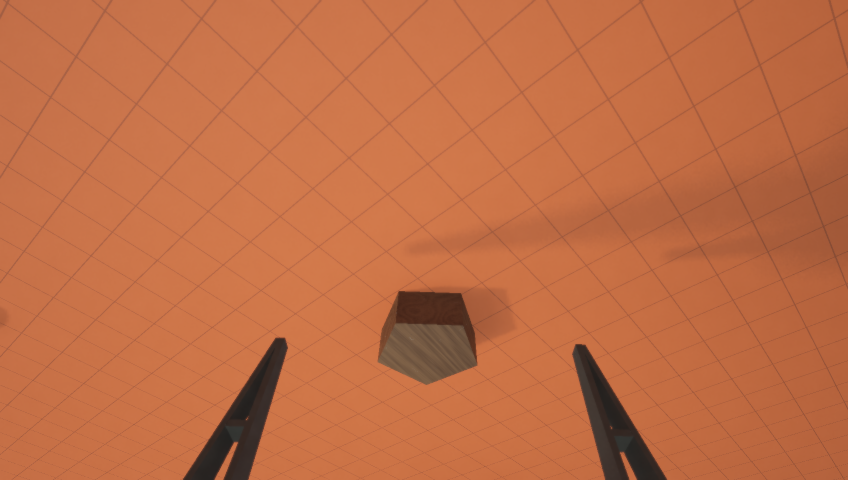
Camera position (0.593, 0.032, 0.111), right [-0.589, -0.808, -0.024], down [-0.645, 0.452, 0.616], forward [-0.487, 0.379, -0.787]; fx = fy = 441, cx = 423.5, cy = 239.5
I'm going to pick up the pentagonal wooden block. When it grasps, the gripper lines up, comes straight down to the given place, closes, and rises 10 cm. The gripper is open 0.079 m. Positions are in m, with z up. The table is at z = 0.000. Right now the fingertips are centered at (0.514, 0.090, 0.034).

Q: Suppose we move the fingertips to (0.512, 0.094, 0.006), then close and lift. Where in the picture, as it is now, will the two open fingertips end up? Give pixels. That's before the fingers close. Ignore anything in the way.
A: (304, 283) and (544, 288)

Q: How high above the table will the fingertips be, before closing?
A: 0.006 m

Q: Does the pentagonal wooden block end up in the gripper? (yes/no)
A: no
